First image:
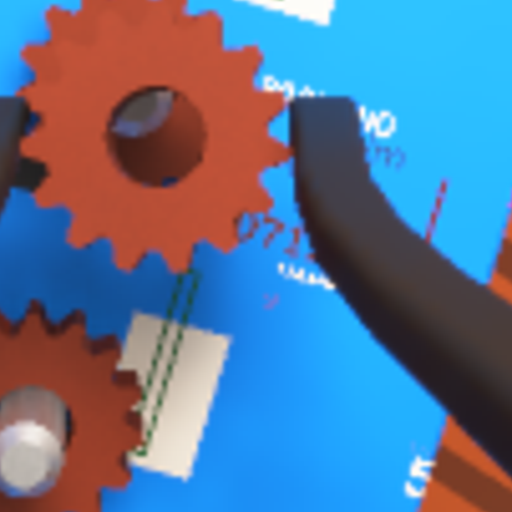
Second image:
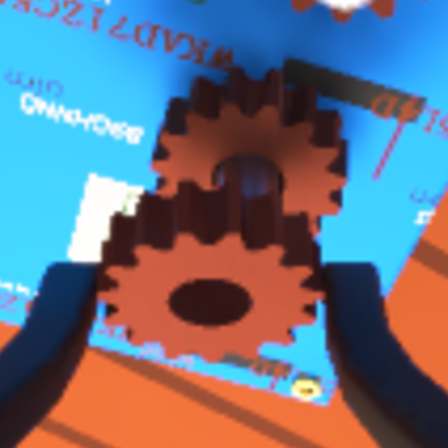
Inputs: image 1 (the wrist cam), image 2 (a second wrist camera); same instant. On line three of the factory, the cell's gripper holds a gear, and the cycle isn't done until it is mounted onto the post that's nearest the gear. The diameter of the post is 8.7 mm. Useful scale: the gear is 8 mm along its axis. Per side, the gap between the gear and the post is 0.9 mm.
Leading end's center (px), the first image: (161,139)
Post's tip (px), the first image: (133,98)
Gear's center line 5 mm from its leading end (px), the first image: (158,138)
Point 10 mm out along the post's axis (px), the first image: (135,106)
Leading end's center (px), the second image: (210,249)
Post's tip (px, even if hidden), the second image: (237,249)
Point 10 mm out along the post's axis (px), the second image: (229,304)
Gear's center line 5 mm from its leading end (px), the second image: (210,281)
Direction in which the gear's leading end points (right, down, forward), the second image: [-0.02, -0.79, 0.61]
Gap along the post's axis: 4.5 mm
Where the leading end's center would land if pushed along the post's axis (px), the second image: (215,225)
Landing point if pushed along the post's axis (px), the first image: (159,135)
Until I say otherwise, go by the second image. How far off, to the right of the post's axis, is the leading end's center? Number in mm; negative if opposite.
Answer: -3.4
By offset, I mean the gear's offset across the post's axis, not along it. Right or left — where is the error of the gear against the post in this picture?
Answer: Left
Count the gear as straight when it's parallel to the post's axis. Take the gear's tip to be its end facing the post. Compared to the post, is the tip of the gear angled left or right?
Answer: Left.
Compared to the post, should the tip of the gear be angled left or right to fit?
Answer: Right.
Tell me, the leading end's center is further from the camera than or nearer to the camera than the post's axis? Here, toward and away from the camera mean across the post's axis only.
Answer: Nearer
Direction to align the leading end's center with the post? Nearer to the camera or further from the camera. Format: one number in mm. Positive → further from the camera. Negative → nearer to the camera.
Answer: 3.7
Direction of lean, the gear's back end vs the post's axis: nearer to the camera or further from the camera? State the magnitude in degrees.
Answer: 7° further
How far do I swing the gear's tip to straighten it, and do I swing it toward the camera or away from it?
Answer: 7°, away from the camera
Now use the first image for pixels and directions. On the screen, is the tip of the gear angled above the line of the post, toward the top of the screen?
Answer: No
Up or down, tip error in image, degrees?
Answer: Down 8°
